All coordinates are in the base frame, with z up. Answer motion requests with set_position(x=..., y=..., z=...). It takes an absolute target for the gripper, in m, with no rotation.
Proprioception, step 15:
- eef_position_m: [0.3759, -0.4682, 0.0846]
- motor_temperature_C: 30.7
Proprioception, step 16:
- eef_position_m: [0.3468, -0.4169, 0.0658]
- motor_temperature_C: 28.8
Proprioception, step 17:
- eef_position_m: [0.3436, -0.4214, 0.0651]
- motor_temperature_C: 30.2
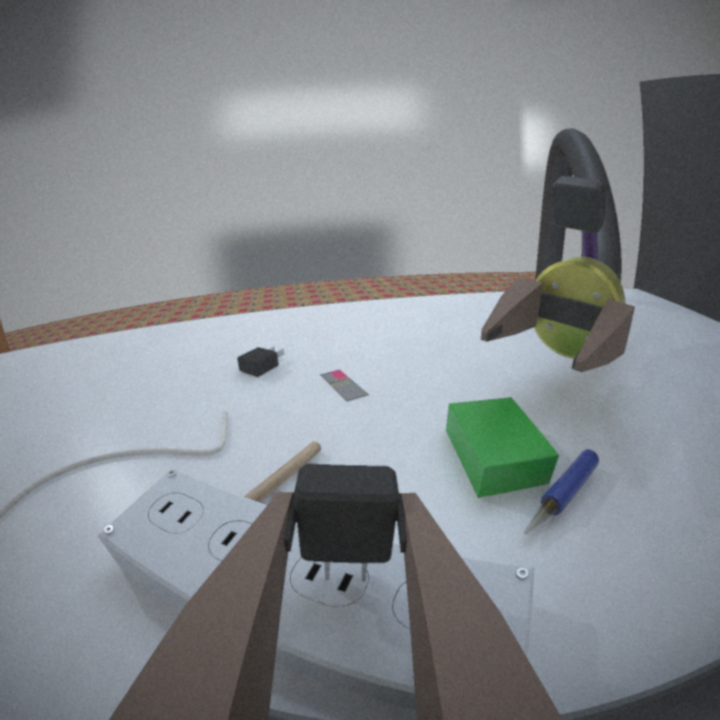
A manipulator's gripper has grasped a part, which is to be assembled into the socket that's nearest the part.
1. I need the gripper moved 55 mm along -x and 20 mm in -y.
set_position(x=0.2886, y=-0.4414, z=0.0651)

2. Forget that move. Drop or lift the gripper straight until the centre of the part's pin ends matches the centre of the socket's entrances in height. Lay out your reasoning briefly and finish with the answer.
Now at [0.3436, -0.4214, 0.0651]
Move by [0.0000, 0.0000, -0.0026]
x: 0.3436 + 0.0000 = 0.3436
y: -0.4214 + 0.0000 = -0.4214
z: 0.0651 - 0.0026 = 0.0625
Answer: set_position(x=0.3436, y=-0.4214, z=0.0625)
